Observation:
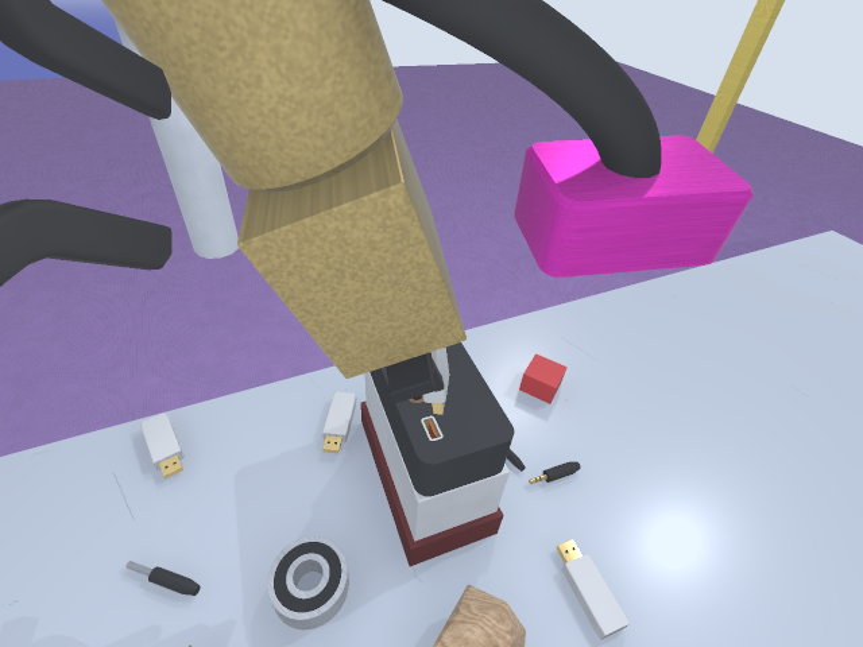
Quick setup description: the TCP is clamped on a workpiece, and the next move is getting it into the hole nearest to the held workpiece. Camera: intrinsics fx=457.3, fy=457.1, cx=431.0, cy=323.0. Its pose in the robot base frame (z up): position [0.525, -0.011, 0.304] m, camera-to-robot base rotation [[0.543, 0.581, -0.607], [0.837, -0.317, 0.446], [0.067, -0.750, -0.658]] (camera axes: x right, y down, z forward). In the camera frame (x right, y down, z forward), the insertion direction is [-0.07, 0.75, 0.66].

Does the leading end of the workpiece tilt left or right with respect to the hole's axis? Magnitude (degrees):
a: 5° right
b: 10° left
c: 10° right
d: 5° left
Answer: c

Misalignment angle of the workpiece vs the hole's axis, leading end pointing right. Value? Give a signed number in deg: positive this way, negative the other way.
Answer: 10

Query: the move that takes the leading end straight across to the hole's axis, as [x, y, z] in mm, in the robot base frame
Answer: [-3.3, -0.6, 0.0]

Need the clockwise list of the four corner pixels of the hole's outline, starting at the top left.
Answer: (422, 420), (432, 417), (441, 436), (431, 439)

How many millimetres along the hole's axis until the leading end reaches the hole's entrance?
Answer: 22.8 mm

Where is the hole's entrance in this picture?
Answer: (431, 428)

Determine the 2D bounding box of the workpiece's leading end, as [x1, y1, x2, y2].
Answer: [433, 394, 445, 414]

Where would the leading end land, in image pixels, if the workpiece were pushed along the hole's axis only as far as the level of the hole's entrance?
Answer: (436, 432)

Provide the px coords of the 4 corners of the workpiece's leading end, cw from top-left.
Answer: (436, 394), (445, 395), (442, 414), (433, 414)

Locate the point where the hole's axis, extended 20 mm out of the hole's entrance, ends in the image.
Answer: (434, 403)

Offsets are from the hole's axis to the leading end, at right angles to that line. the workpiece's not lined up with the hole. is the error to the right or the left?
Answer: to the right

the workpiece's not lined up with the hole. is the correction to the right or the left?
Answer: to the left

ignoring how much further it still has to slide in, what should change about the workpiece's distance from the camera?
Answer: make it farther

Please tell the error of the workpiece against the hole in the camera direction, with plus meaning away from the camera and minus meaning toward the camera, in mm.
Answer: -2.2 mm

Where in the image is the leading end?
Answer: (439, 404)

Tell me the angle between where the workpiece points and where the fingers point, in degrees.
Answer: 14°

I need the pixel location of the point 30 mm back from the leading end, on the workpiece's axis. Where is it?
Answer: (432, 361)

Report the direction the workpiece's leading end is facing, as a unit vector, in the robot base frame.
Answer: [0.11, 0.15, -0.98]

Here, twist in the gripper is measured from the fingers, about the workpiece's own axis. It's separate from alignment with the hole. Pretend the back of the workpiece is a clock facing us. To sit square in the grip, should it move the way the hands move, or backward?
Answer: It should move backward, 16°.

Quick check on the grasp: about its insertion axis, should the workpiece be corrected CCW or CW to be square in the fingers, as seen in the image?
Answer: CCW

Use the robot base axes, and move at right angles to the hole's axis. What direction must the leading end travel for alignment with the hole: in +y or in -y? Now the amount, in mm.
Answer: -y, 0.6 mm

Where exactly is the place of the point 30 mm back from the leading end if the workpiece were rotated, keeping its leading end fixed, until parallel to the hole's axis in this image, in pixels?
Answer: (445, 361)

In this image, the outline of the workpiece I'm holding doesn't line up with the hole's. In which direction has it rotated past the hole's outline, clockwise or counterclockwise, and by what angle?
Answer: Clockwise, 29°.

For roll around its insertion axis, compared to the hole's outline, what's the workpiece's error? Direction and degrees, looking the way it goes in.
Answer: Clockwise 29°
